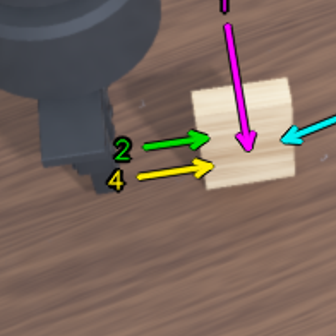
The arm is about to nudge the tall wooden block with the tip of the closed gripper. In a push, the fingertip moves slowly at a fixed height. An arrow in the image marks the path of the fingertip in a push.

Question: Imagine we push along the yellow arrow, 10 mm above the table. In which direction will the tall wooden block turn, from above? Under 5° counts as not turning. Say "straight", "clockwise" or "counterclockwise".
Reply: straight
